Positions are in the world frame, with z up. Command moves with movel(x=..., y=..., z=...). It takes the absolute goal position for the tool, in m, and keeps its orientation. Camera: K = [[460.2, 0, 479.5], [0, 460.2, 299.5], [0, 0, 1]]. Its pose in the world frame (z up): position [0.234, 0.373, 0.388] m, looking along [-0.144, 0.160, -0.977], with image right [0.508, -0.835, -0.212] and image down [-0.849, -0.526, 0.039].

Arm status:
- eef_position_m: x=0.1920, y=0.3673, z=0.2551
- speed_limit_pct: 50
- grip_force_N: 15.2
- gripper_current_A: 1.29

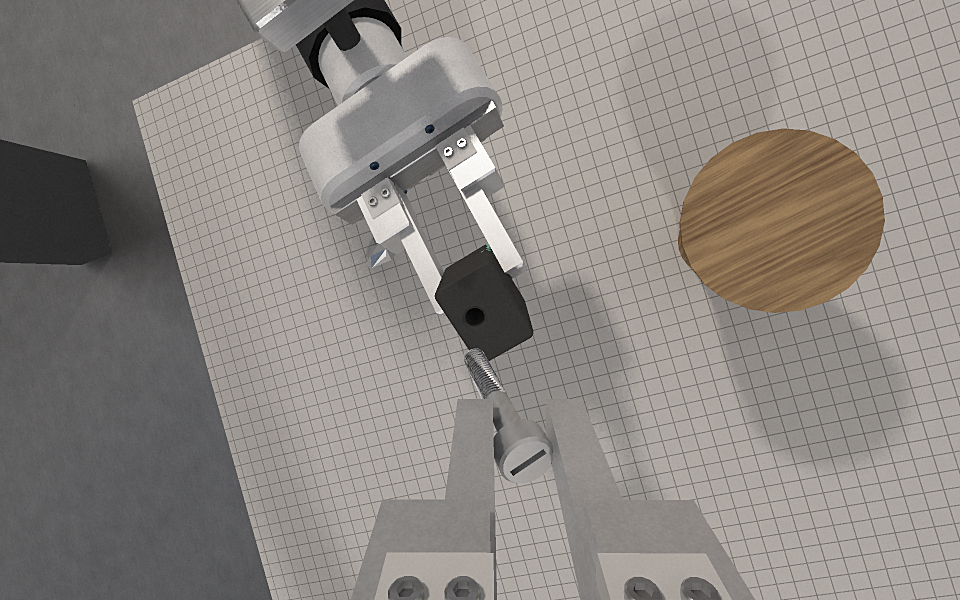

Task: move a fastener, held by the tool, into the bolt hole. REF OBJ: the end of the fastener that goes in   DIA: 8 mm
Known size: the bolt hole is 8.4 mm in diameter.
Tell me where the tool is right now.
x=0.1920, y=0.3673, z=0.2551

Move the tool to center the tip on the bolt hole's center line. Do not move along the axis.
movel(x=0.1957, y=0.3699, z=0.2563)
